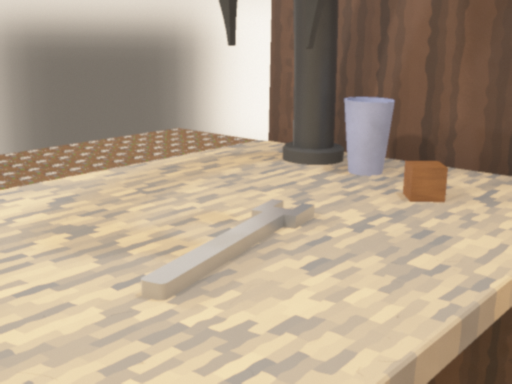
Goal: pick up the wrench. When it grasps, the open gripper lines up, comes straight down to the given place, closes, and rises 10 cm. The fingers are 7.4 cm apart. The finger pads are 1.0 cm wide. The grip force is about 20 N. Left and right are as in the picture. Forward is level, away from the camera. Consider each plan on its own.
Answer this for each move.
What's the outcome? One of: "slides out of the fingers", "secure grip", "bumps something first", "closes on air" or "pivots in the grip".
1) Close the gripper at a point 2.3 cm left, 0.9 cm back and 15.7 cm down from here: closes on air
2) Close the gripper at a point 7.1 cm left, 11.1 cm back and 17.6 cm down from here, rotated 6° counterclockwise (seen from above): bumps something first
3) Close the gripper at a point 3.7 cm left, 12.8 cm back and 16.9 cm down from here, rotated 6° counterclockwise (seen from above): bumps something first
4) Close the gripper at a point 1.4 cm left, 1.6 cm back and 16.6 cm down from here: secure grip
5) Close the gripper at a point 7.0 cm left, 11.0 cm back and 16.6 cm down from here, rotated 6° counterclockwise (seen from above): pivots in the grip
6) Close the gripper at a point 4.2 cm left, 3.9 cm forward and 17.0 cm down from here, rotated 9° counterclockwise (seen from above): bumps something first
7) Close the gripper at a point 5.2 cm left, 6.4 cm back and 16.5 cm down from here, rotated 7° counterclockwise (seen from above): pivots in the grip
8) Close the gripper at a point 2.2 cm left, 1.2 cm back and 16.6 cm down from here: secure grip
